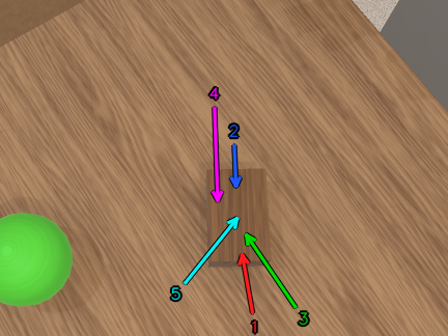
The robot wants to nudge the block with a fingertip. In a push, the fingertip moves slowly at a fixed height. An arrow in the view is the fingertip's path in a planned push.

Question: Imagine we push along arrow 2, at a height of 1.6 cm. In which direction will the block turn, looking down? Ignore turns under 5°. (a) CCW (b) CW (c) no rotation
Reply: c
